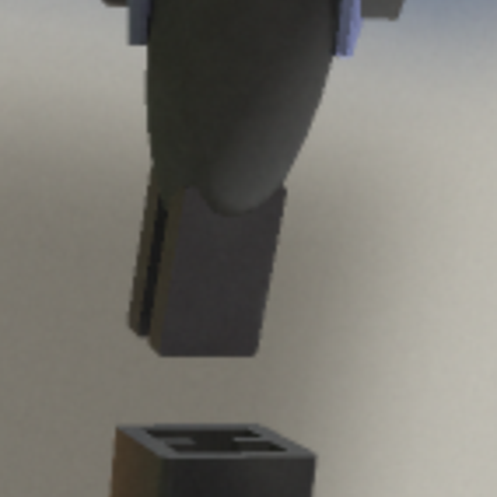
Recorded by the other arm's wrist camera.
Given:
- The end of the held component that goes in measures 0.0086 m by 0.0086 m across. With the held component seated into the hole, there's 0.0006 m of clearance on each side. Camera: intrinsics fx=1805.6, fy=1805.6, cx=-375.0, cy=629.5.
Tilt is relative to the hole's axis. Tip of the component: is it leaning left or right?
Left.
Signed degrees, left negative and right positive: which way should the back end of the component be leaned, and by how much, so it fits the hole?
-4°
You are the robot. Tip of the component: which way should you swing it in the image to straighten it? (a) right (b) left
a
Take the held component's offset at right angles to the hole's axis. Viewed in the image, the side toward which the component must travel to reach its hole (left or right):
Right
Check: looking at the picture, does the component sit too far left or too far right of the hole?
Too far left
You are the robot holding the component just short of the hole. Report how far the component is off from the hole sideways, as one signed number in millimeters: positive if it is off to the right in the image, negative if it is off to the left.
-2.8 mm
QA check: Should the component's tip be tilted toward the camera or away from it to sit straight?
The tip should be tilted 7° toward the camera.
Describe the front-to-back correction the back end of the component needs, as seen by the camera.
Leaning away from the camera
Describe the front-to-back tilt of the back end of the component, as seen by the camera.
Leaning toward the camera
